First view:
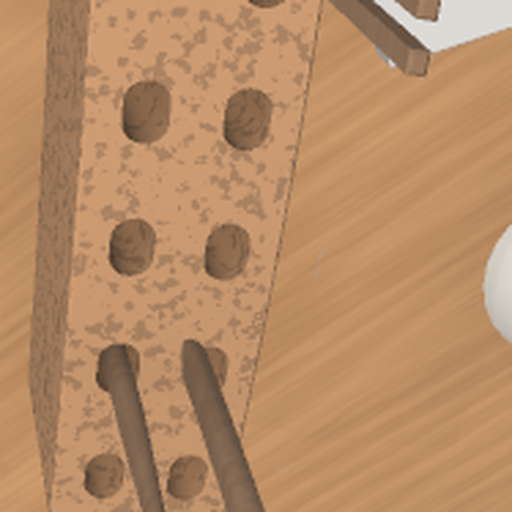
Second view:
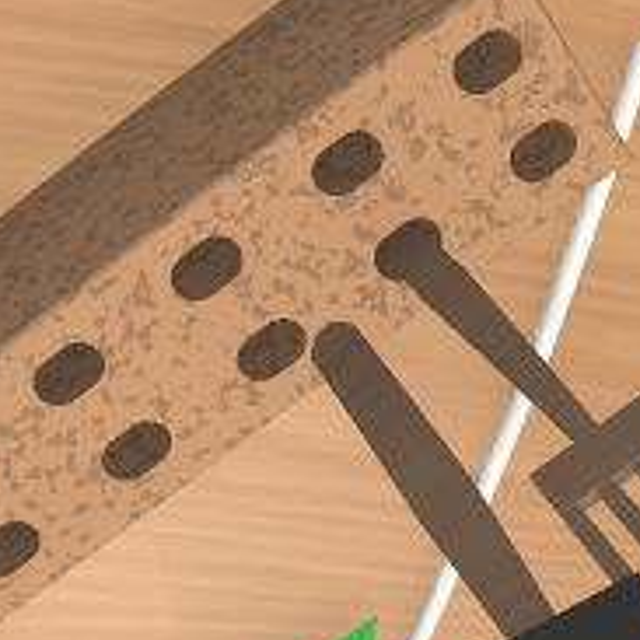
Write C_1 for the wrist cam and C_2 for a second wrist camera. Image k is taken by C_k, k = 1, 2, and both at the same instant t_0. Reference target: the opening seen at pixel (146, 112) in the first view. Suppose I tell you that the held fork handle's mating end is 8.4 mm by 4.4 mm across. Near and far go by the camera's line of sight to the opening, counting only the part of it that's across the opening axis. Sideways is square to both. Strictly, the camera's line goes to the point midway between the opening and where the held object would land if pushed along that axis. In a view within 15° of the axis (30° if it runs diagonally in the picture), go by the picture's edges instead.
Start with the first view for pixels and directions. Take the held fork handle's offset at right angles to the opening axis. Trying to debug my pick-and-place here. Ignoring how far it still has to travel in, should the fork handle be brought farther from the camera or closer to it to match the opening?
Closer

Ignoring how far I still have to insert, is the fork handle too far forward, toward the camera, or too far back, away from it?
It's too far back.

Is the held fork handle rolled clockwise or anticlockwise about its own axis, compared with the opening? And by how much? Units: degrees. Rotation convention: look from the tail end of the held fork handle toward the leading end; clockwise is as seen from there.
anticlockwise, 7°

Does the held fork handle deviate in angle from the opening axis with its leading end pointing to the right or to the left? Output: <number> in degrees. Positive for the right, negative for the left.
0

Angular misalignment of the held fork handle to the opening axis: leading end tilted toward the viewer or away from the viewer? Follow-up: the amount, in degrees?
0°
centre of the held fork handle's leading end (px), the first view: (189, 350)
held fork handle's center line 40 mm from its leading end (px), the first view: (237, 487)
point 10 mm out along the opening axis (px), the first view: (156, 133)
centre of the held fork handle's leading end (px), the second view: (327, 335)
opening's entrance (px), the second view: (136, 451)
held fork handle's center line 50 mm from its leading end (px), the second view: (437, 488)
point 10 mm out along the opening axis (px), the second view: (147, 478)
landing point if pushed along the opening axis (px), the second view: (288, 283)
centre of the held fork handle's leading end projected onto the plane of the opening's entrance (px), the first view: (167, 289)
